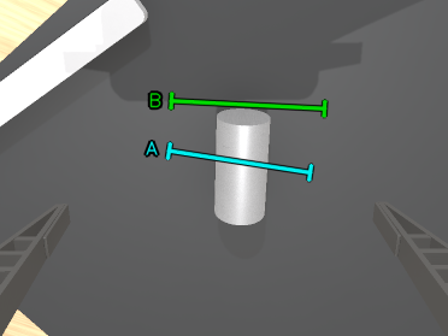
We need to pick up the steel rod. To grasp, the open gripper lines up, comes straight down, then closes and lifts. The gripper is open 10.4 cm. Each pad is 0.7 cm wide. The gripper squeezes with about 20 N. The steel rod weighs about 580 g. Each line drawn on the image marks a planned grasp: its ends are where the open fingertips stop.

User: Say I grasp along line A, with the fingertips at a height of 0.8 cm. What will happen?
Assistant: It's held firmly, and lifts cleanly.
